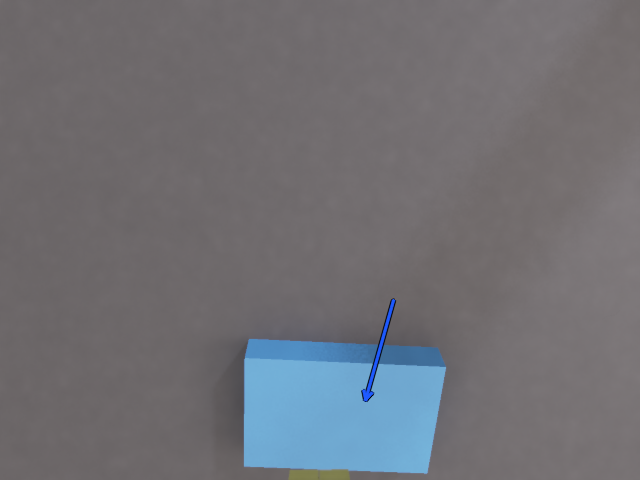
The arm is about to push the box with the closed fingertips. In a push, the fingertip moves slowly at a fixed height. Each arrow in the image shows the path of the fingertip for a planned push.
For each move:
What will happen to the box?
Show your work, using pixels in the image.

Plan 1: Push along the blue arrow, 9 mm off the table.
Center of mass: (339, 407)
Path: (393, 300) to (365, 399)
Looking along the push, its line passes 15 mm left of the center of mass.
Pushing on the left turns it clockwise.
Answer: It slides, and turns clockwise by about 15° (seen from above).
